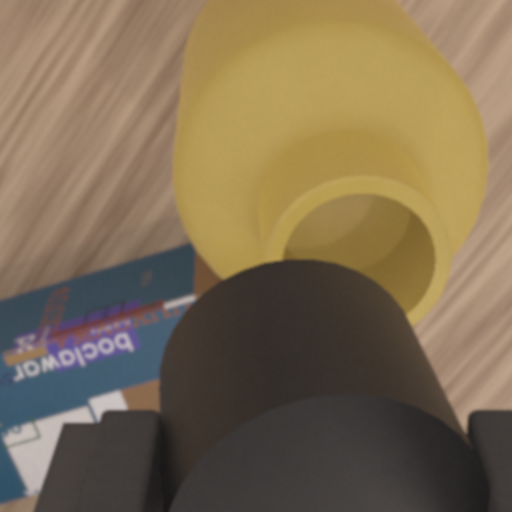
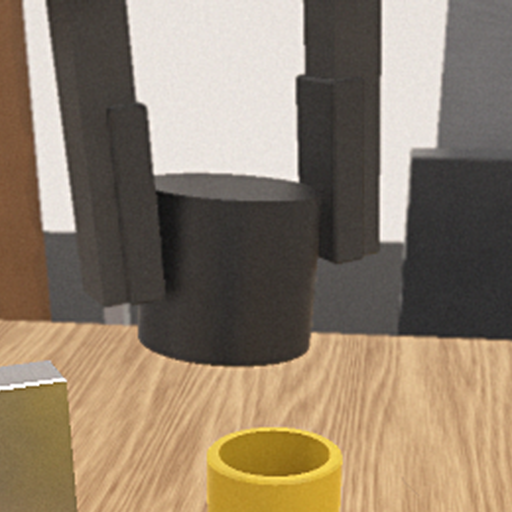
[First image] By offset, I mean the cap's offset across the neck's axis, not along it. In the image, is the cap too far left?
Yes
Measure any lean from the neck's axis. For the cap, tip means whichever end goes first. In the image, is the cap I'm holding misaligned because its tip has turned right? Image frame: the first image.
No
